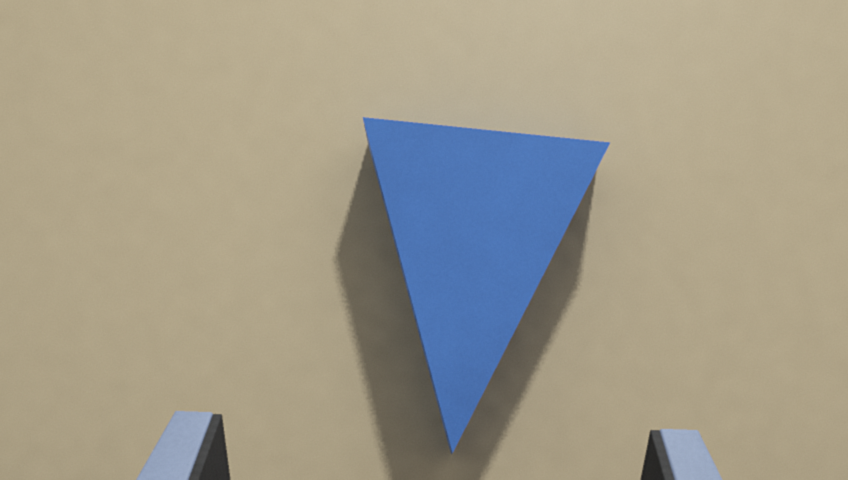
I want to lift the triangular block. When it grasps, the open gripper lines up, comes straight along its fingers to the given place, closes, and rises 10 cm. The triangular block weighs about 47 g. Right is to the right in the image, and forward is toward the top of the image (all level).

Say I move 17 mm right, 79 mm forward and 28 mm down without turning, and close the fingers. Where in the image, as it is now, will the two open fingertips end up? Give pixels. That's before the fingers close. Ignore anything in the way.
[347, 126] and [662, 135]

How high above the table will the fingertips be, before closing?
37 mm

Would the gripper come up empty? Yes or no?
Yes

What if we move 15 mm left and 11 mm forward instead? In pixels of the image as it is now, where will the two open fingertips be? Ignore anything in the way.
[152, 400] and [553, 414]
